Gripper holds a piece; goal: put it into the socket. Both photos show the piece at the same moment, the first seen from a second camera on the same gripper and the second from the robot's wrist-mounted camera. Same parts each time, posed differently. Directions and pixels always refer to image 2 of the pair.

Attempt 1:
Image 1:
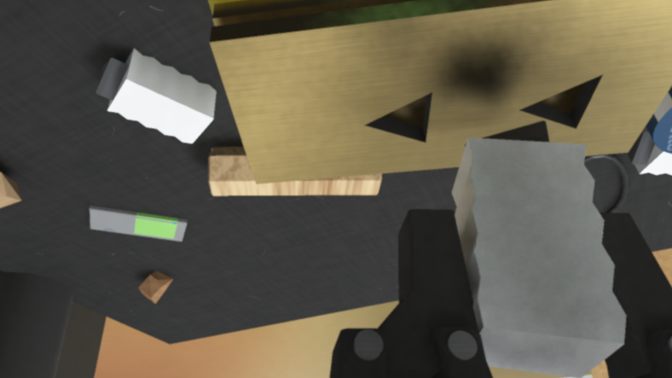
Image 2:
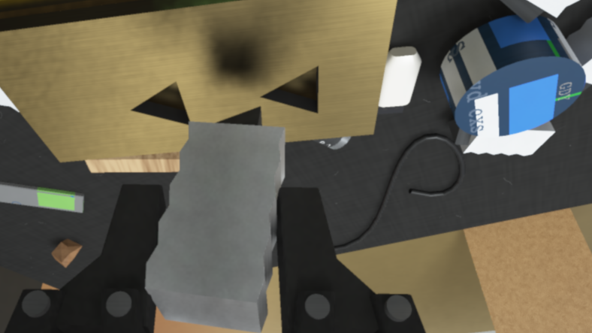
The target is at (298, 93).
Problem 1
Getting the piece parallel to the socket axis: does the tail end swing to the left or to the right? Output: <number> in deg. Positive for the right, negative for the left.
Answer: 9.2
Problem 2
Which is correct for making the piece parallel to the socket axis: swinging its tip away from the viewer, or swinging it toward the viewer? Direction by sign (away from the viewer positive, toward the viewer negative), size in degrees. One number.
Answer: -2.4
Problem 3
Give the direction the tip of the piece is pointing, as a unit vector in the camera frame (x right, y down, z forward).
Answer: [0.17, -0.81, 0.57]

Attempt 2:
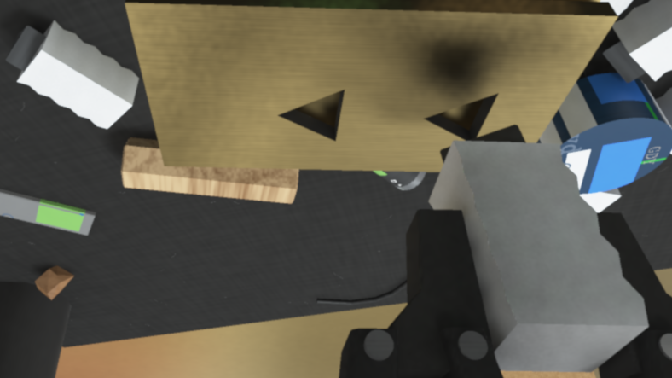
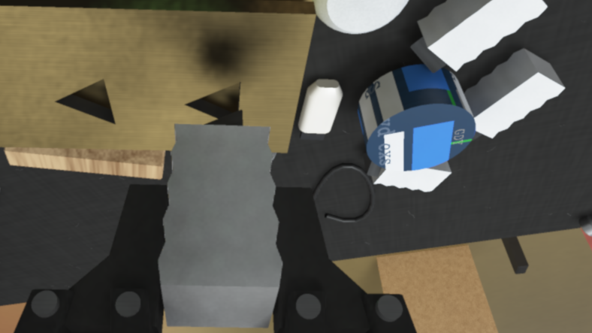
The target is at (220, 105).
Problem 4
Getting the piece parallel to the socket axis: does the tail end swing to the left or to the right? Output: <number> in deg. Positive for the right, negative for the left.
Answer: -0.1
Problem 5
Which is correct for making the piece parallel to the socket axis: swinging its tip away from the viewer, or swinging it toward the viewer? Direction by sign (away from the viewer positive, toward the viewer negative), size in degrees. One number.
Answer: -5.4
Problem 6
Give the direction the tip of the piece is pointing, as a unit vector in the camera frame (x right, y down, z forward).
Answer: [0.00, -0.75, 0.66]

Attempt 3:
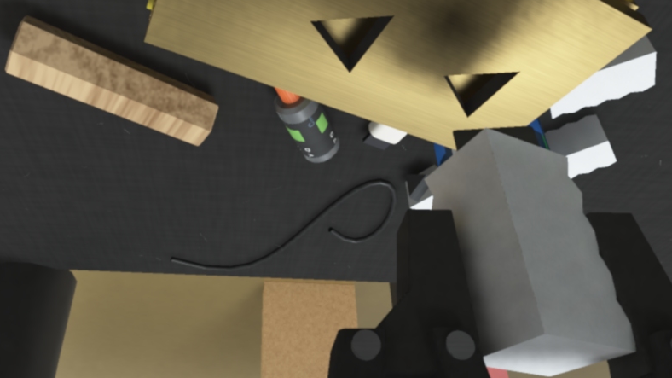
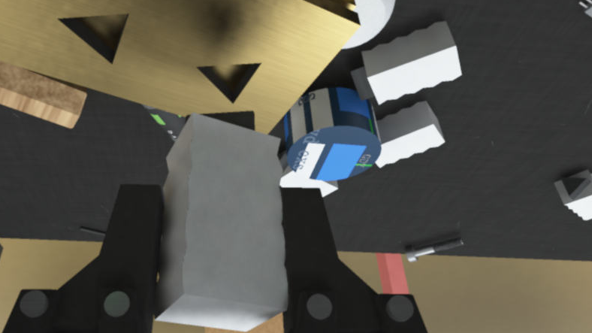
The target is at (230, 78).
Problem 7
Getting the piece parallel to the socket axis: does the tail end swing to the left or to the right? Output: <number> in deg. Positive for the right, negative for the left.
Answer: 0.0
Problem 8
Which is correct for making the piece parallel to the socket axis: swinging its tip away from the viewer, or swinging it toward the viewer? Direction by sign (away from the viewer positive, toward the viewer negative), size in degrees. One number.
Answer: 0.0
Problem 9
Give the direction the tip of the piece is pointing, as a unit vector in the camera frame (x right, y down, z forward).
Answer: [0.00, -0.83, 0.55]
